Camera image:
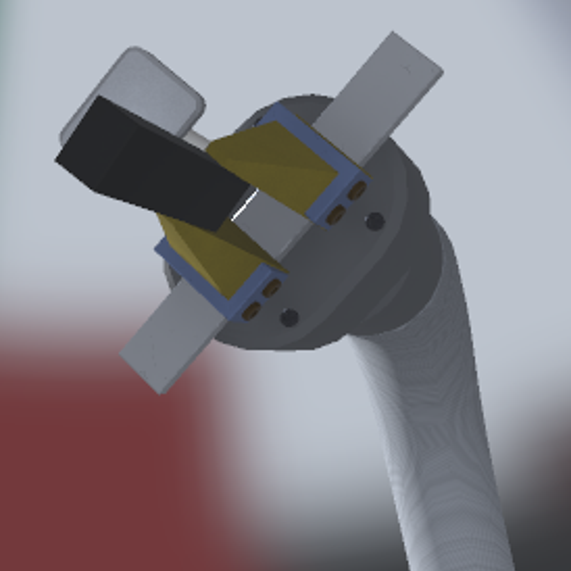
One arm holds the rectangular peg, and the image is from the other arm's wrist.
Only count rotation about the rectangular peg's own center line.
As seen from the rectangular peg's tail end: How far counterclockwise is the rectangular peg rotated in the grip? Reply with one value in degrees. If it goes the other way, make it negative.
-5
